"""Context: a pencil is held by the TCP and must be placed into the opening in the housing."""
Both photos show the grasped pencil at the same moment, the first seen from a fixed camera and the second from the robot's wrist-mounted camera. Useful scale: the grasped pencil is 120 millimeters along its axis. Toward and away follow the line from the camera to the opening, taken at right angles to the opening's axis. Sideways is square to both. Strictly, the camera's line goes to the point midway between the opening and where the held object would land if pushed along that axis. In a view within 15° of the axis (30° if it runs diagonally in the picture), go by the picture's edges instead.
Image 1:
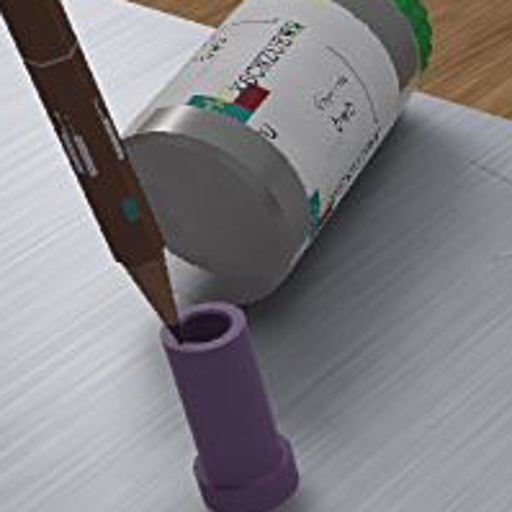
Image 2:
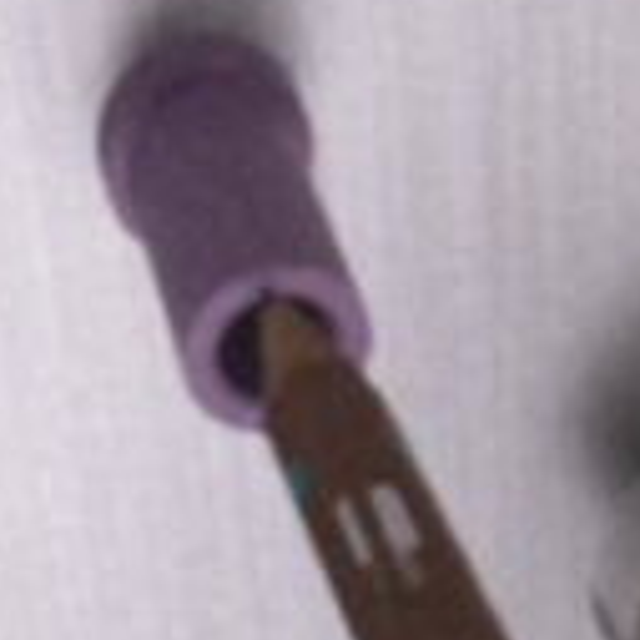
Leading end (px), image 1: (181, 342)
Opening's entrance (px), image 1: (202, 326)
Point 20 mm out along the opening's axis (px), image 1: (179, 247)
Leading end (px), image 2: (265, 290)
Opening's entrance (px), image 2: (276, 351)
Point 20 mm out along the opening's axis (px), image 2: (319, 469)
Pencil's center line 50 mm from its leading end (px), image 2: (392, 560)
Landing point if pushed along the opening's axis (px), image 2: (264, 289)
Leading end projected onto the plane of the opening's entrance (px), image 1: (181, 343)

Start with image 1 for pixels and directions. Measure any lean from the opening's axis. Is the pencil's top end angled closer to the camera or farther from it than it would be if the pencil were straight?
It's angled closer to the camera.

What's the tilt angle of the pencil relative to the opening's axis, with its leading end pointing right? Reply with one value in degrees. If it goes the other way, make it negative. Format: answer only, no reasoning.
5

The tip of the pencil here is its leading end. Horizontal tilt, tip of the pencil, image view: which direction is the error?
Right

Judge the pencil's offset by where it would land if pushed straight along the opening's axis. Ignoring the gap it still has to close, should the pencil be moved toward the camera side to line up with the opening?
No

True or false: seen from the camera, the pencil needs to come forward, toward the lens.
False

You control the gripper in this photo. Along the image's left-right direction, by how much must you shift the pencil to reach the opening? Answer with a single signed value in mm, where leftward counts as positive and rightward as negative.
-5.1 mm

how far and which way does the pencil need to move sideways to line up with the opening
5.1 mm right
